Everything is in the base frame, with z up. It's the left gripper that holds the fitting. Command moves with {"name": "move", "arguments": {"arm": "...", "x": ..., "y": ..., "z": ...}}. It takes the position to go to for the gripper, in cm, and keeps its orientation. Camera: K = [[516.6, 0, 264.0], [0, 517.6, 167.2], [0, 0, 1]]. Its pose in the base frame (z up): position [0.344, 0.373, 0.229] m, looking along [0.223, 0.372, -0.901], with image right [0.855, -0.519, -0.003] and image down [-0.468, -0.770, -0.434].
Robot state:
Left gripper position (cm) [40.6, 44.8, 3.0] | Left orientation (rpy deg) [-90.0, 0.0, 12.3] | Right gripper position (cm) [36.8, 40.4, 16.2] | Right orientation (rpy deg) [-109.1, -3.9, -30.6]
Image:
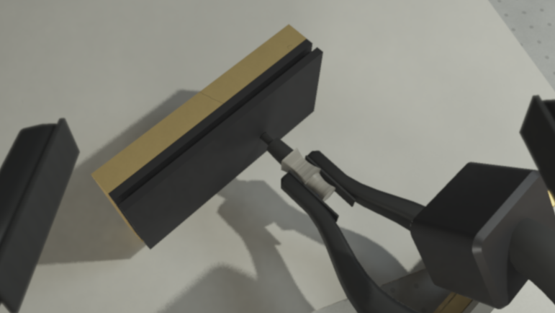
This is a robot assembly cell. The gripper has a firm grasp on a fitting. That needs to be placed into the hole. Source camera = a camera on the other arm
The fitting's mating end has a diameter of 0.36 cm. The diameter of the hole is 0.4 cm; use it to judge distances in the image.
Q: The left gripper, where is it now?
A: [40.6, 44.8, 3.0]
